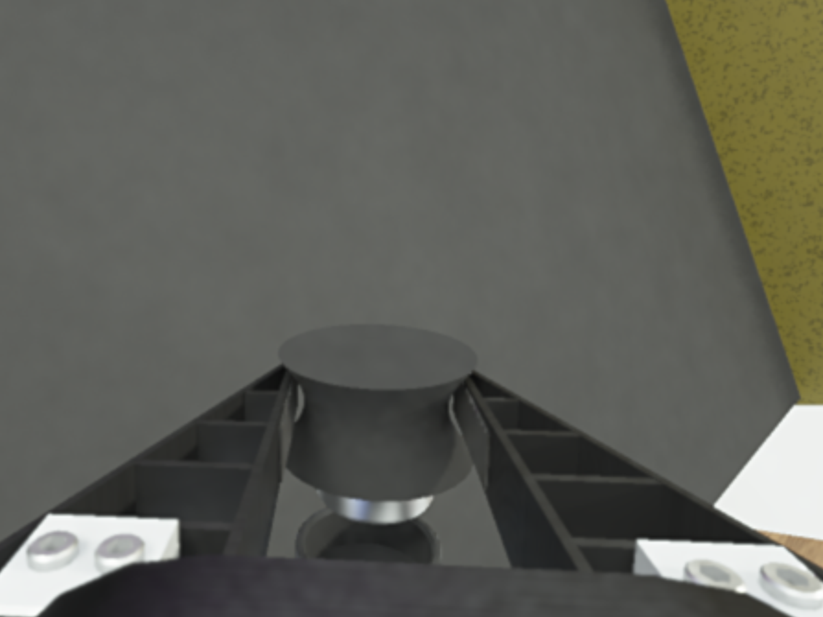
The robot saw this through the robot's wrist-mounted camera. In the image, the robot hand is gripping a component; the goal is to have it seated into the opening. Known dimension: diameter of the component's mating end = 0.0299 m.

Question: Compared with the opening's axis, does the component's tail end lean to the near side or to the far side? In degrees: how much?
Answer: 0°
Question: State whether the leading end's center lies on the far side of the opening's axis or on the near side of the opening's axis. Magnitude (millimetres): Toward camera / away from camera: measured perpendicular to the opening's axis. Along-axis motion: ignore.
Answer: Far side, 2.9 mm
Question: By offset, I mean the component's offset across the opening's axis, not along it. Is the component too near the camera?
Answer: No
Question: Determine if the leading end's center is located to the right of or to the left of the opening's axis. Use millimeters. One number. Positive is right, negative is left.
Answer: 1.3
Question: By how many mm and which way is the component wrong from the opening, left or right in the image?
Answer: 1.3 mm right
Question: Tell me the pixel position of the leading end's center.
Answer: (374, 490)
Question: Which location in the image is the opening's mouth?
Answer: (367, 540)
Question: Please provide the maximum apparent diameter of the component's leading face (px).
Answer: 113 px
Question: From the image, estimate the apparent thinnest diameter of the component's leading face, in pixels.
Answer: 61 px
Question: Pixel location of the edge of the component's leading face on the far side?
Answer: (374, 462)
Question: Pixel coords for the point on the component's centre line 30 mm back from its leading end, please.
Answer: (375, 377)
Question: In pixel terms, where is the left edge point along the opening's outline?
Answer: (305, 535)
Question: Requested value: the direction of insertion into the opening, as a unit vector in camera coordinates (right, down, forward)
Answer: [0.00, 0.99, 0.15]
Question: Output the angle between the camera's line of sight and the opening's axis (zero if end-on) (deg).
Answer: 56°
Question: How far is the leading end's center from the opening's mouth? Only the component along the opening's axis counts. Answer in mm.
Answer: 12.0 mm
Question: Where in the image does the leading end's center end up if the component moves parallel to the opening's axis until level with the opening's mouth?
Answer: (373, 533)
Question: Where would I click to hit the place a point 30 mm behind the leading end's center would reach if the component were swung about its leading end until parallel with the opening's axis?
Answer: (376, 377)
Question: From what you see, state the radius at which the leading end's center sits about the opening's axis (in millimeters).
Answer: 3.2 mm
